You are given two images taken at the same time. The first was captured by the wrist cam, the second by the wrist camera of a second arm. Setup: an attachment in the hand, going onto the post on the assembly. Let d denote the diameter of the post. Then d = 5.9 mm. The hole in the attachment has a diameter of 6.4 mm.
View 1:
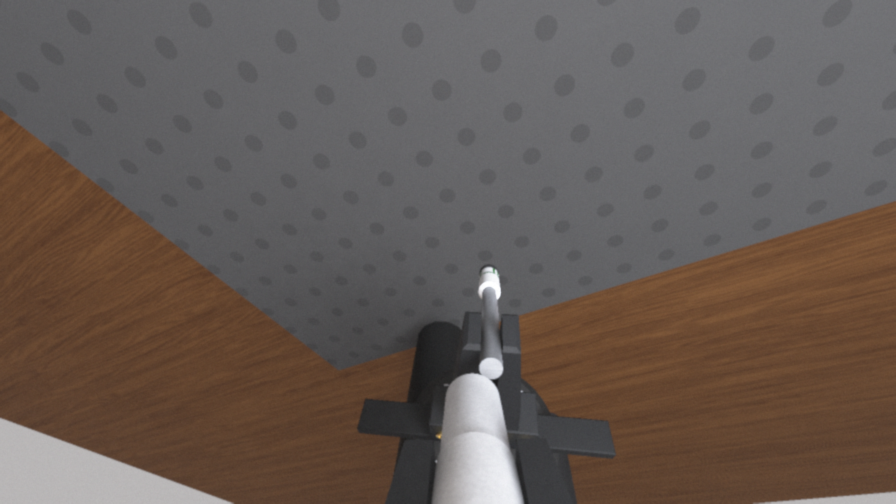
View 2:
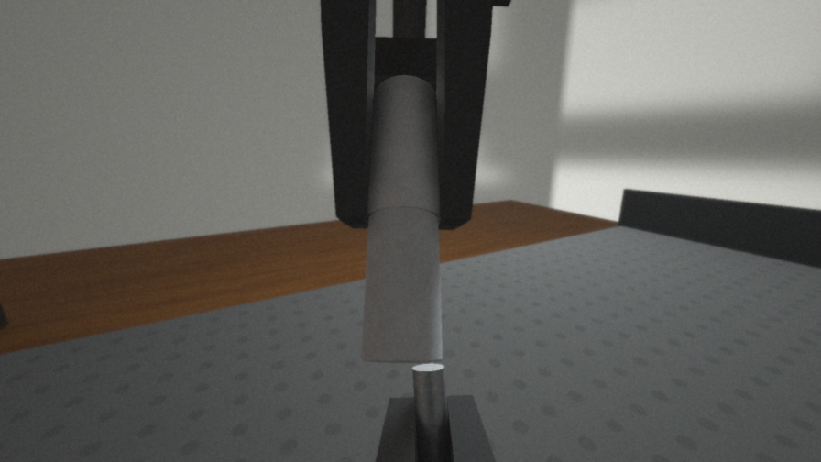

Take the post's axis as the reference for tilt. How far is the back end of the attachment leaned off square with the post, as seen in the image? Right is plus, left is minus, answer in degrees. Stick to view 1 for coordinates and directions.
4°
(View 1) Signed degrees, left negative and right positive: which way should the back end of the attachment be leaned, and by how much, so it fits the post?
-4°
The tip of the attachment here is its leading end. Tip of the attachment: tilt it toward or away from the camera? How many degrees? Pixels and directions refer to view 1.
Toward, 8°
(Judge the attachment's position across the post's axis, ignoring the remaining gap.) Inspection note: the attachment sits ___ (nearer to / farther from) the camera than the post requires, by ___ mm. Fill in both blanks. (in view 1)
Farther from, 7.0 mm
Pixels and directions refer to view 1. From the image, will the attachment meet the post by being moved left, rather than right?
No
